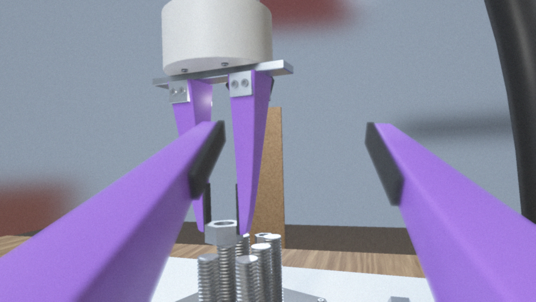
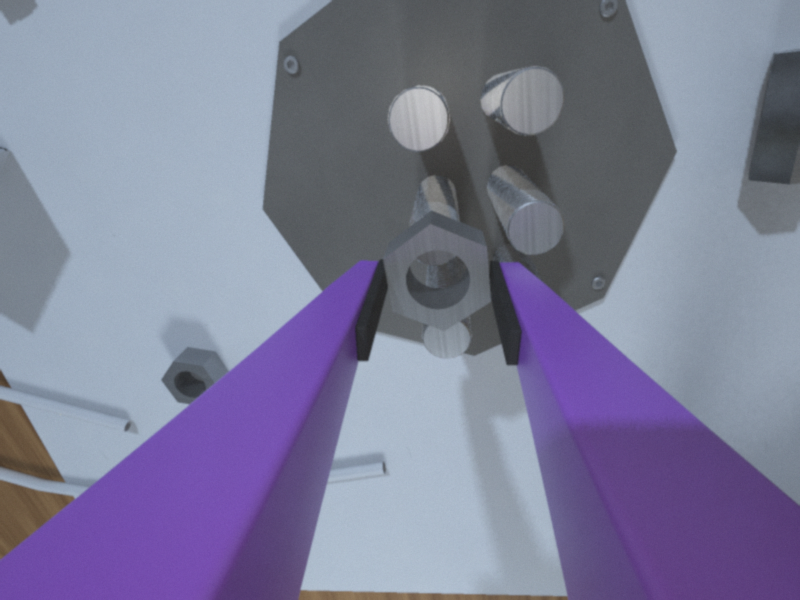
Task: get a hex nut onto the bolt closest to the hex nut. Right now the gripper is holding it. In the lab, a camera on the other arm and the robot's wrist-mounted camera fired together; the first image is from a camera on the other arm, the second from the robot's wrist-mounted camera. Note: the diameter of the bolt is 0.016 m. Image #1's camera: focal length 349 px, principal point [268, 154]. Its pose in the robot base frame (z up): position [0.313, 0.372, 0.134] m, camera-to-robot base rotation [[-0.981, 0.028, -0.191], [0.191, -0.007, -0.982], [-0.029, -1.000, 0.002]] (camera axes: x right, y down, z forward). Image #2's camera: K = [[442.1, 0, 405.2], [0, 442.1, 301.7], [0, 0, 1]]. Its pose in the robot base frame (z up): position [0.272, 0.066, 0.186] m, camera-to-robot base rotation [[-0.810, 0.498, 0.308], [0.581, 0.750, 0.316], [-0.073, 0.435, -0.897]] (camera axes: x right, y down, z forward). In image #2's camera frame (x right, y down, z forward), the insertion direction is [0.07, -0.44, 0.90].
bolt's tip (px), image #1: [226, 244]

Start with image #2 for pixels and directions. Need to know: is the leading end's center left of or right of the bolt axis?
right
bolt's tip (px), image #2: [434, 241]
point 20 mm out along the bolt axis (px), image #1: [225, 218]
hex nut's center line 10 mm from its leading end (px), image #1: [224, 228]
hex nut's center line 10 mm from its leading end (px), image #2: [437, 275]
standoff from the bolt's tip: 3.8 mm
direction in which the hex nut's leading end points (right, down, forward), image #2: [0.07, -0.44, 0.90]
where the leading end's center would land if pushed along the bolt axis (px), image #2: [438, 257]
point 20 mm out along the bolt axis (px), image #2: [432, 267]
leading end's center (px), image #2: [438, 261]
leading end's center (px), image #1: [224, 241]

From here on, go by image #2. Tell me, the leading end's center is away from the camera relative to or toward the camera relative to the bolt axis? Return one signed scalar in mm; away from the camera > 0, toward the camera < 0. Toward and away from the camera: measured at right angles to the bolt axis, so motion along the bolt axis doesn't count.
4.7

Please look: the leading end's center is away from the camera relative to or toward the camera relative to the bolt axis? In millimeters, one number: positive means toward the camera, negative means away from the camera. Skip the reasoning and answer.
-4.7
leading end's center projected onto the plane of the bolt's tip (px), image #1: [224, 246]
